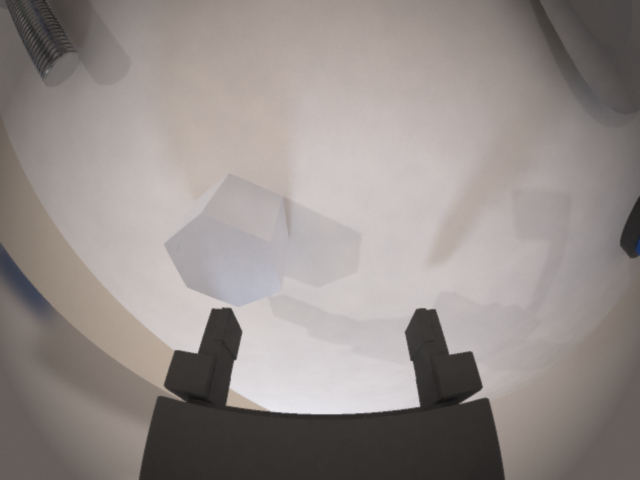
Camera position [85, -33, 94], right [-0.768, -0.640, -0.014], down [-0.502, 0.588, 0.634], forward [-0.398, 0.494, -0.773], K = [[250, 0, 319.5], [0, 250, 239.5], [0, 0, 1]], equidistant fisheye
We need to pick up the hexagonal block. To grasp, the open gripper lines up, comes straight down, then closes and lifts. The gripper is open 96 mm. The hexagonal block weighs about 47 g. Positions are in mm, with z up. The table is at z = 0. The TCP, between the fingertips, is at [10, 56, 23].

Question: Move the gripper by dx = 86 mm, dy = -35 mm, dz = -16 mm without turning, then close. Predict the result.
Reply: It slips out as the fingers close.

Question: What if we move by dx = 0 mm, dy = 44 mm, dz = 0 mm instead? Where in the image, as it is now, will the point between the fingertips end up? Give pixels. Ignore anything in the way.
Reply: [279, 348]

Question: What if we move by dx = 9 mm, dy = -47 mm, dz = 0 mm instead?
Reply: [379, 271]

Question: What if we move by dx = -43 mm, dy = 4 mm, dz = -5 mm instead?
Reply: [369, 340]

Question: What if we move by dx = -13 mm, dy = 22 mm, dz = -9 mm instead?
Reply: [316, 332]

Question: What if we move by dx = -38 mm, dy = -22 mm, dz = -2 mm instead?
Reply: [396, 325]
